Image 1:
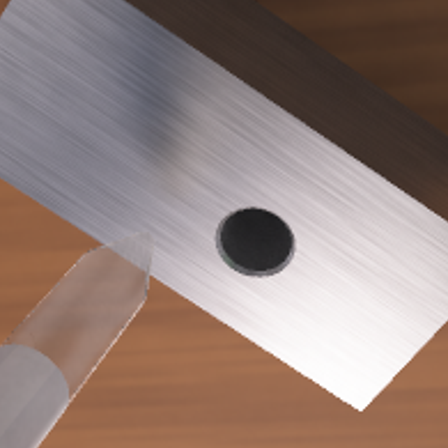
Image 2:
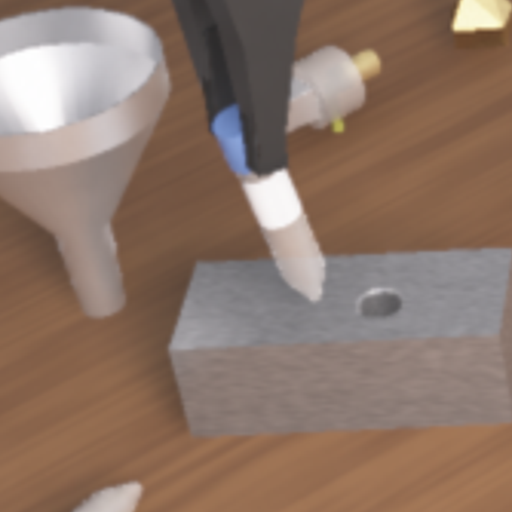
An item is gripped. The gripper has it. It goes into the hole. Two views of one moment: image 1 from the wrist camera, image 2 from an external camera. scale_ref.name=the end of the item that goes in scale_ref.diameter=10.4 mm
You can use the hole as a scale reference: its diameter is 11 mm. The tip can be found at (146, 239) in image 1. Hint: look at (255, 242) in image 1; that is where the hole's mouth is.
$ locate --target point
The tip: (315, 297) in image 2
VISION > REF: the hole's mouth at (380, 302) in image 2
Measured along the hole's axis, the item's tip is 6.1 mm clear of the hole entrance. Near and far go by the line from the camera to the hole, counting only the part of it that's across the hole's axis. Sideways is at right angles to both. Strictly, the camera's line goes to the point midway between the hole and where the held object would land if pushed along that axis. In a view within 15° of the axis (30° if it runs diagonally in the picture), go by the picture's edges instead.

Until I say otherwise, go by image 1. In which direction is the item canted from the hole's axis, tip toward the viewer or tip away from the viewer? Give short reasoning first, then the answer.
Tip at (146, 239)
20 mm back along its center line: (64, 337)
If it were straight, that would be at (90, 339)
The difference has a component of 10.8 px away from the viewer
At about 6.55 px/mm, that's 10.8 / 6.55 = 1.6 mm
Its rear end leans asin(1.6 / 20) = 5° that way, so its tip points toward the viewer
Final answer: Toward
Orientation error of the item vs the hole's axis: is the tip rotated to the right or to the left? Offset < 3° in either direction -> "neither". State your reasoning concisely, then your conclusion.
Tip at (146, 239)
20 mm back along its center line: (64, 337)
If it were straight, that would be at (90, 339)
The difference has a component of 24.2 px to the left
At about 8.3 px/mm, that's 24.2 / 8.3 = 2.9 mm
Its rear end leans asin(2.9 / 20) = 8° that way, so its tip points to the right
Final answer: Right
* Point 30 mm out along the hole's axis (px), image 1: (200, 398)
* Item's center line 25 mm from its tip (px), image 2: (282, 220)
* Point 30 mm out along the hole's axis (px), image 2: (359, 200)
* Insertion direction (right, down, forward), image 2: [0.07, 0.78, 0.62]
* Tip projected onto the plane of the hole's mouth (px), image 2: (320, 318)
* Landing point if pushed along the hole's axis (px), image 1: (160, 215)
